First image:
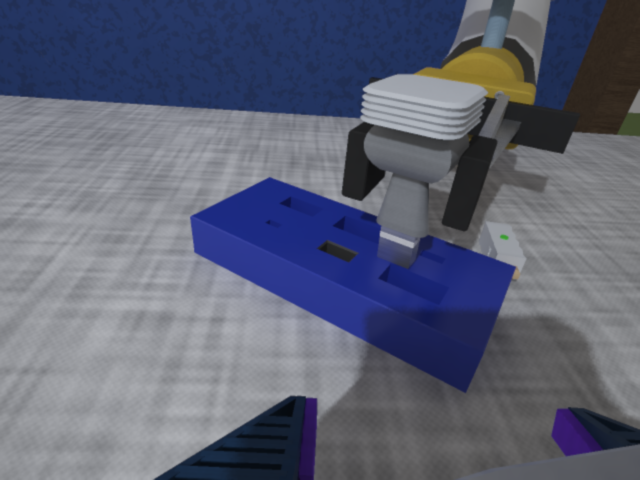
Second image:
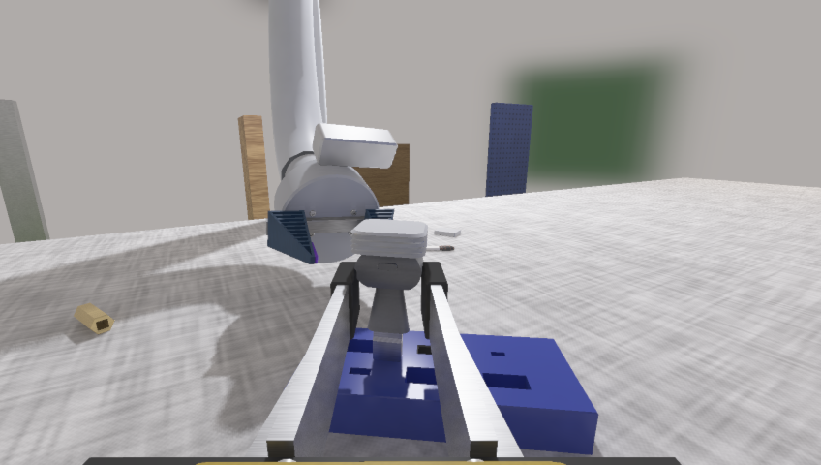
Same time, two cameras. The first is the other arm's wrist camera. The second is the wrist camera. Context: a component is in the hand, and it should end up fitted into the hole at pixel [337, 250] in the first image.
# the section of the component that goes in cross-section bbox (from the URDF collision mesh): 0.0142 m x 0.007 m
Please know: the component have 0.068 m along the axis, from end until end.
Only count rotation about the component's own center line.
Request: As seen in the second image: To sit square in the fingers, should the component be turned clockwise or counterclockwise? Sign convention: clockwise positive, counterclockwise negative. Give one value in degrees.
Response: -7
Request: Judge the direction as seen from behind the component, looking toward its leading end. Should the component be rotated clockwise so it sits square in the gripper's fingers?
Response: No
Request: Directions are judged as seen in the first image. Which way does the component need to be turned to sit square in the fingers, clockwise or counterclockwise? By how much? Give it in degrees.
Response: Counterclockwise, 7°
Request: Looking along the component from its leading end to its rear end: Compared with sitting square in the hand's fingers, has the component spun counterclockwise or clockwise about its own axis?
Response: Counterclockwise
